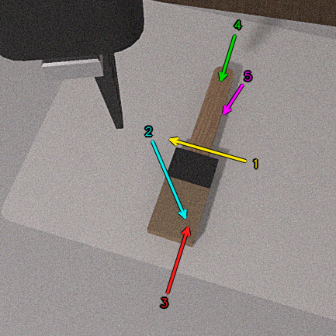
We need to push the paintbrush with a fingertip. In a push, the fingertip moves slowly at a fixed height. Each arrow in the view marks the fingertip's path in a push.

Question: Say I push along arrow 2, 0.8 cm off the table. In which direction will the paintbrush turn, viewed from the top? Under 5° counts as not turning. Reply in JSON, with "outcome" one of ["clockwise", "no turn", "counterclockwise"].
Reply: {"outcome": "counterclockwise"}
